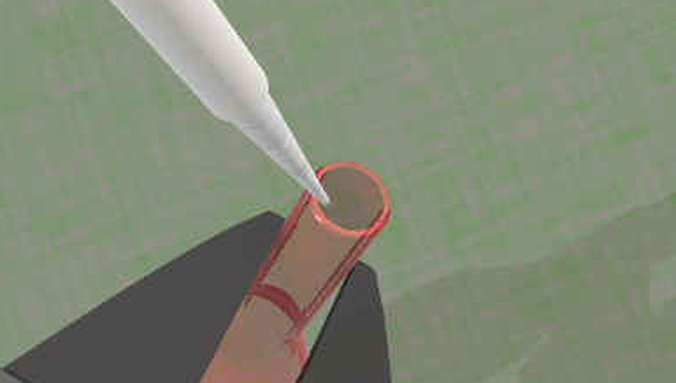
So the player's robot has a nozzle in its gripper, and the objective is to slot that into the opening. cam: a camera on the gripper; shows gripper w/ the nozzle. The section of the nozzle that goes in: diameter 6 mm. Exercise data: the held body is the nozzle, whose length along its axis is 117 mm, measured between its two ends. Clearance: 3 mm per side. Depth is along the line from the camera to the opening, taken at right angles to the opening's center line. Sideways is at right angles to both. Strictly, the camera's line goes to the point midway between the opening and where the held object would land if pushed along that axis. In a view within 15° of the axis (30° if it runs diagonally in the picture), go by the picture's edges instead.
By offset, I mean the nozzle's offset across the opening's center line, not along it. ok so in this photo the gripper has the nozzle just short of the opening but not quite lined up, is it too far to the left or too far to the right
too far to the left
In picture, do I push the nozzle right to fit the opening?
Yes
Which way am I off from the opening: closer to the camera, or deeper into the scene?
Closer to the camera.
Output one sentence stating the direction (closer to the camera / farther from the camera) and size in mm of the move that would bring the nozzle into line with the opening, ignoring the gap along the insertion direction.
Move it 11.0 mm farther from the camera.
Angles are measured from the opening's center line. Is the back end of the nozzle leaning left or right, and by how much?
Left, 16.8°
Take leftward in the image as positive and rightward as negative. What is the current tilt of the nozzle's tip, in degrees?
-16.8°
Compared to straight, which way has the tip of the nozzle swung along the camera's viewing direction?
Away from the camera
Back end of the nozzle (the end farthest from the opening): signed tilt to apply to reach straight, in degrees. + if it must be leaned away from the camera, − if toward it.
27.1°
